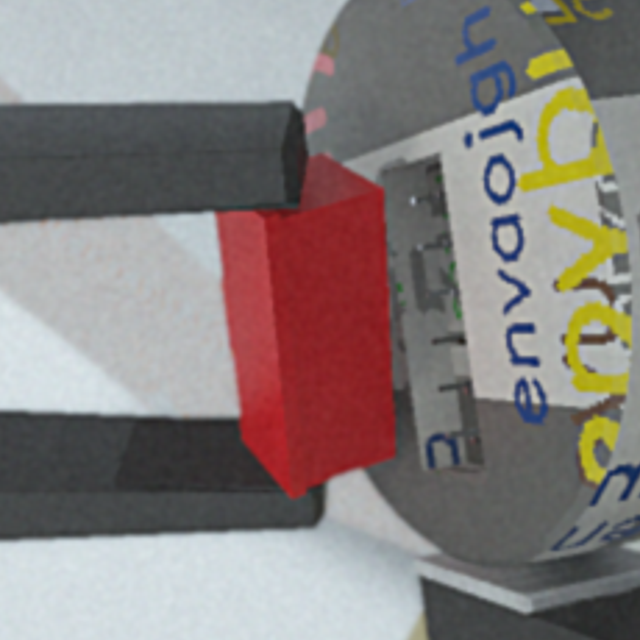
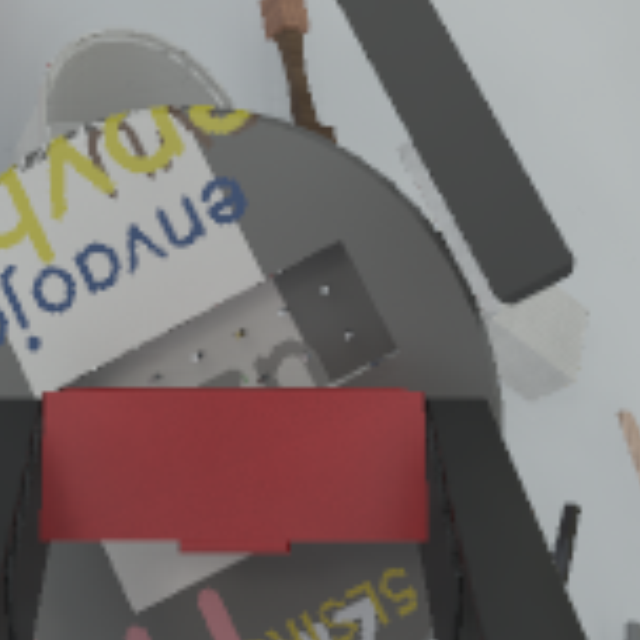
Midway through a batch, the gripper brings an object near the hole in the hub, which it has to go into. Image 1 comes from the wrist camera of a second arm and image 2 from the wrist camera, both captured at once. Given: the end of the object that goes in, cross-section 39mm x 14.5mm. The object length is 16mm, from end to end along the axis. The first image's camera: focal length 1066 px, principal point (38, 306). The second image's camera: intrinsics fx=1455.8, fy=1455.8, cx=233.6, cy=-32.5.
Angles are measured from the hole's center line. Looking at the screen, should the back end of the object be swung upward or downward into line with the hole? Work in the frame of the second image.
downward
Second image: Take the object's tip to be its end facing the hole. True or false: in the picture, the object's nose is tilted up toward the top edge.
False
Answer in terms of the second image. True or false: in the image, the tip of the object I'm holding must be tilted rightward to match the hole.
True
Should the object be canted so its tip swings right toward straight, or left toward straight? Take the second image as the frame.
Right
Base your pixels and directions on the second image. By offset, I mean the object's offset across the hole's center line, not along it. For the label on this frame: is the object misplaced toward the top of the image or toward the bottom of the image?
Bottom
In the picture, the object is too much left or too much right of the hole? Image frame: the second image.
Too much right
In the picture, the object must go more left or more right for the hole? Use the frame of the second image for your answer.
More left
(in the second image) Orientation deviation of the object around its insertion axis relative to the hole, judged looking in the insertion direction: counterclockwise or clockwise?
clockwise
